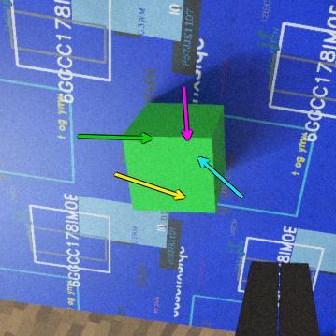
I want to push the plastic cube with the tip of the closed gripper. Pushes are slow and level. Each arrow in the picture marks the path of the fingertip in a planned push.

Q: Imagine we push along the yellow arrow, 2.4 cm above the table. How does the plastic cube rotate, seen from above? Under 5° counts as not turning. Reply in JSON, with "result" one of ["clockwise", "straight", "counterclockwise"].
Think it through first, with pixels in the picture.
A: The push goes from [115, 174] to [183, 197].
In the picture, it goes mostly right.
The center of mass is at [179, 155].
The push's line passes below the center of mass.
Pushing right, below the center of mass, turns it counterclockwise.
Answer: {"result": "counterclockwise"}
